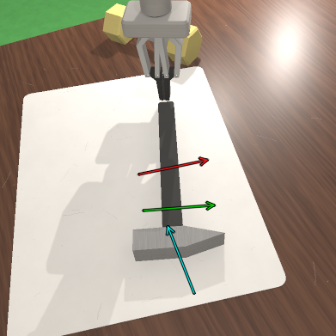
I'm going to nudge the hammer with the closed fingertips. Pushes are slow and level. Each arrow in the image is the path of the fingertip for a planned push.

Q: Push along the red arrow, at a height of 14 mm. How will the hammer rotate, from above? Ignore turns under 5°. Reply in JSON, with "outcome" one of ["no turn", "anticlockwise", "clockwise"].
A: {"outcome": "clockwise"}
